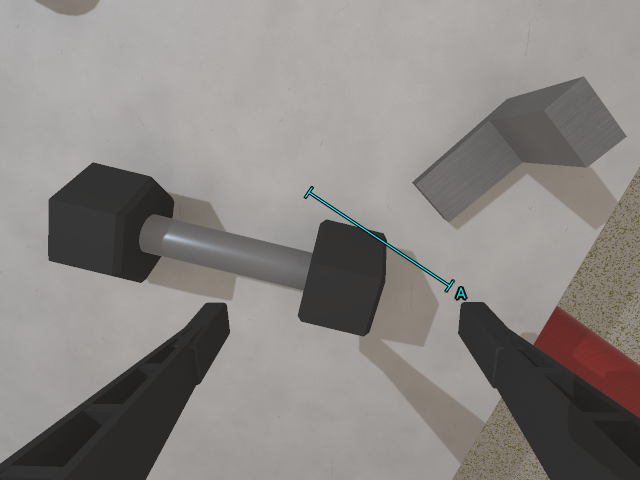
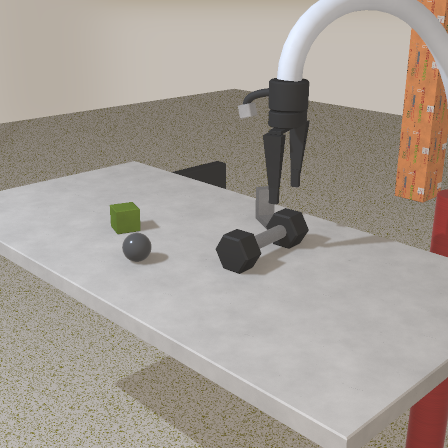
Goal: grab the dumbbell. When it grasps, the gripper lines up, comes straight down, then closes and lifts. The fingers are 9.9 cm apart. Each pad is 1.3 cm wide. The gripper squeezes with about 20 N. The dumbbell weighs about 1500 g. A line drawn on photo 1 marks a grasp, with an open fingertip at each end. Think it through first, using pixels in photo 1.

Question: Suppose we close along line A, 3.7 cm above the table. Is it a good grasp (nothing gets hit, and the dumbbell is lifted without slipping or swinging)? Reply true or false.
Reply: Open fingertips: (308, 192) and (449, 285)
Way in: clear.
The fingers overlap it by 1.0 cm from their tips.
They meet a corner or a slope.
That's too steep for friction to hold.
Answer: false
